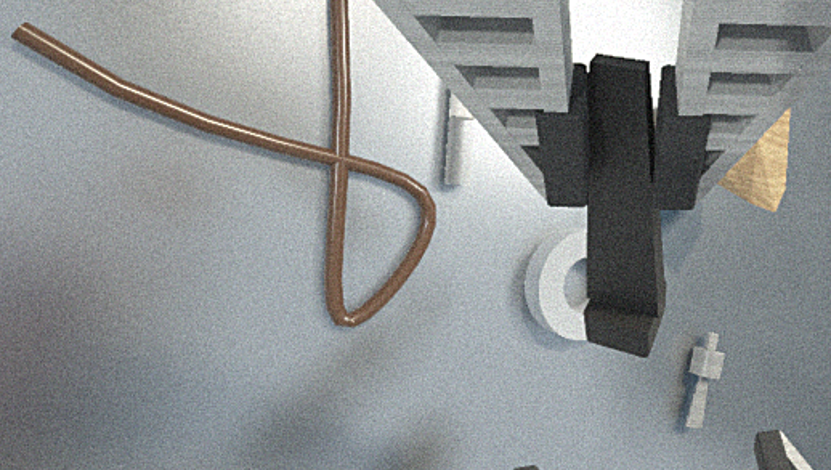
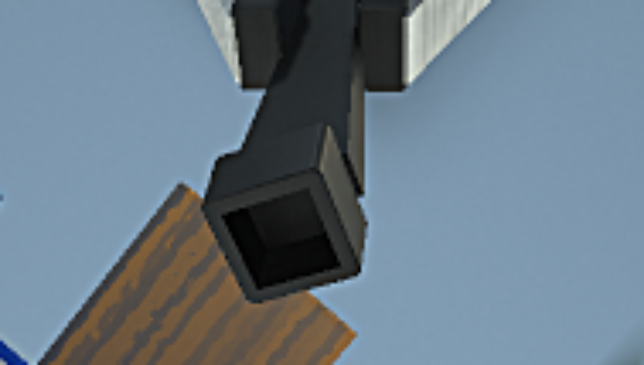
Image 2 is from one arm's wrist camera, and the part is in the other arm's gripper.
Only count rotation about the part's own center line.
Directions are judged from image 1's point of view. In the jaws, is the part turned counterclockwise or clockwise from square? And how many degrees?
Clockwise, 18°
